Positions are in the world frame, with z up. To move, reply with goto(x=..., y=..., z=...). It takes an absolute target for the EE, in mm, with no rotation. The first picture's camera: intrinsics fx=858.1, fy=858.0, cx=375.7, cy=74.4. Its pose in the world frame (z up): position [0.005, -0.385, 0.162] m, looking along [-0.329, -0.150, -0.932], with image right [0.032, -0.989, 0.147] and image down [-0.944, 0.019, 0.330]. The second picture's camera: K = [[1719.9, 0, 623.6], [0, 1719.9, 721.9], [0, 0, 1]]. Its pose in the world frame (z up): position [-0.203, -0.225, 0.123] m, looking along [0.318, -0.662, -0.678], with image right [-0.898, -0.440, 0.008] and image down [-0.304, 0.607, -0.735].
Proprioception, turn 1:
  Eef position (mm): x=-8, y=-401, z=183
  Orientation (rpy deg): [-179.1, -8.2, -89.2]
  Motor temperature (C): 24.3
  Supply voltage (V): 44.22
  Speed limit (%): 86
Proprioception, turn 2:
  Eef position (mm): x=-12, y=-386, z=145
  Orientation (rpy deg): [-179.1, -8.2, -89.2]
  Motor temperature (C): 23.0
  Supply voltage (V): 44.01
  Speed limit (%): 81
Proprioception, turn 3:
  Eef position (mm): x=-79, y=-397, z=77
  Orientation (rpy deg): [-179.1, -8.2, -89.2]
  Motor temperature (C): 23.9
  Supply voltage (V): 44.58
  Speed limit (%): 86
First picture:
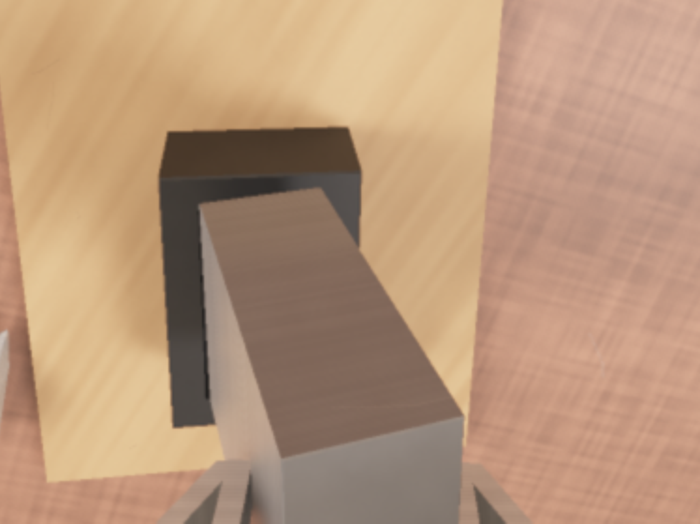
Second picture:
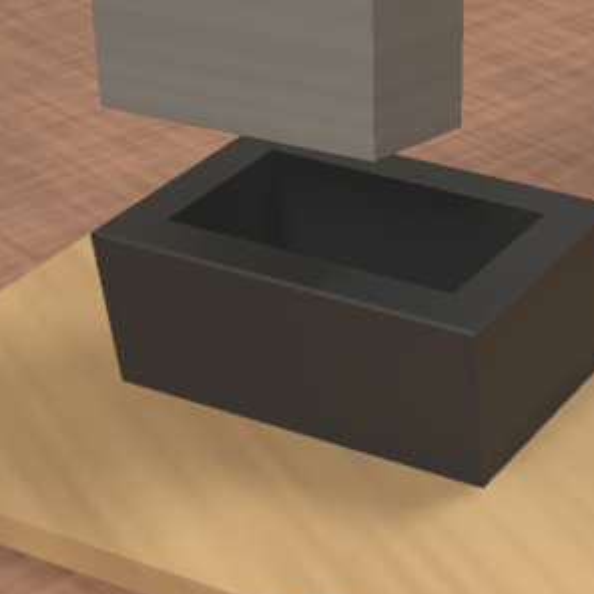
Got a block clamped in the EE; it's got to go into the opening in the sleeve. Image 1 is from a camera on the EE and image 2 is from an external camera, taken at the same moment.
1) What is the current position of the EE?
x=-79, y=-397, z=77
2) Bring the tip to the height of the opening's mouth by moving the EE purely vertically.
goto(x=-79, y=-397, z=66)
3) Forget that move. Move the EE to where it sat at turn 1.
goto(x=-8, y=-401, z=183)
